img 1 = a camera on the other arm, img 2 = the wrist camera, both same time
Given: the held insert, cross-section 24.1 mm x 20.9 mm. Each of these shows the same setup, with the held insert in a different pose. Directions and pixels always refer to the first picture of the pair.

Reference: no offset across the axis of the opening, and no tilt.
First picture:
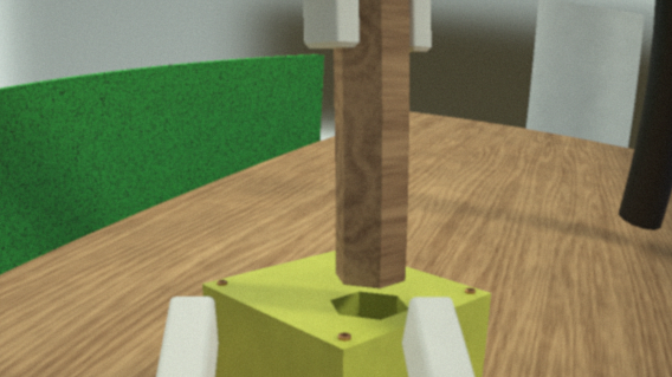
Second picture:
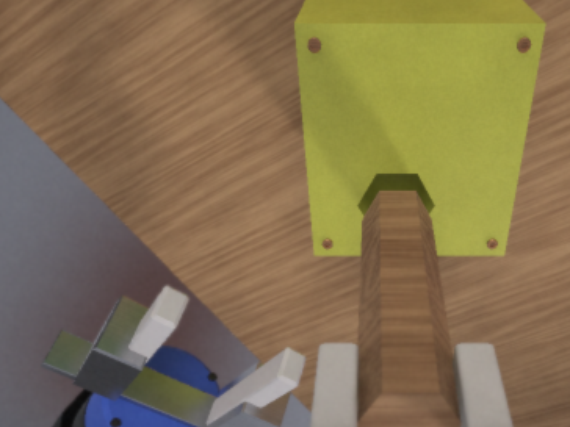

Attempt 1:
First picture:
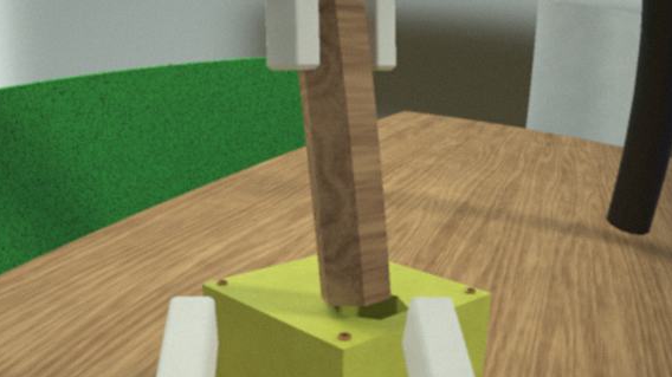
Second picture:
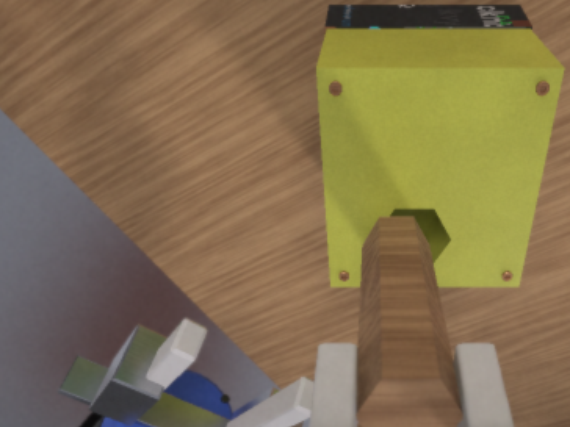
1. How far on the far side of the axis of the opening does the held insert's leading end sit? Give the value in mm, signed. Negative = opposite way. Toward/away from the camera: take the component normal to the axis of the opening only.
-4.3

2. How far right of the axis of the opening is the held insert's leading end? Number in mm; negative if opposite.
-4.6

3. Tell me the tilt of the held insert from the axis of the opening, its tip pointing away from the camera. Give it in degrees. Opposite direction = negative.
-6
